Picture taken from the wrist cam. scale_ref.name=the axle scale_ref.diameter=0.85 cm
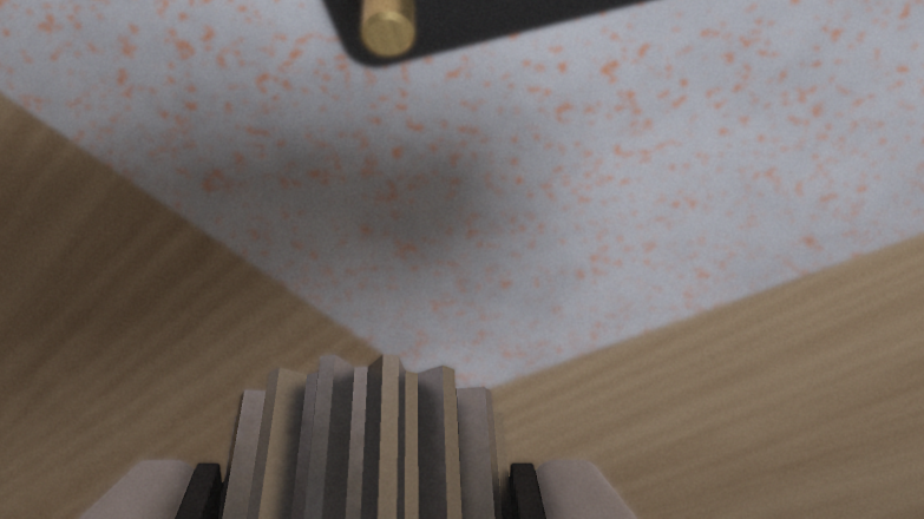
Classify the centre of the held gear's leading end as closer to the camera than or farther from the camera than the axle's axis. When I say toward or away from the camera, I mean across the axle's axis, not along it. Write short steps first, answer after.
Leading end at [369, 424], axle at [387, 37]
Gap along the axis ≈ 65.3 mm
Pushed straight on, it lands at [385, 54]
Its miss has a component of 17.0 px farther from the camera
Scale that way ≈ 5.17 px/mm
Offset = 17.0 / 5.17 = 3.3 mm
Answer: Farther
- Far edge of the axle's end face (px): [386, 54]
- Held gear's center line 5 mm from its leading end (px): [367, 470]
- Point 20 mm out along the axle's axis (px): [384, 117]
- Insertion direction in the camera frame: [0.00, -0.73, 0.68]
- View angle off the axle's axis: 34°
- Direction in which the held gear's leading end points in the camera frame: [0.00, -0.73, 0.68]
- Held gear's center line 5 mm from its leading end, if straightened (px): [367, 470]
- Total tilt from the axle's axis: 0°
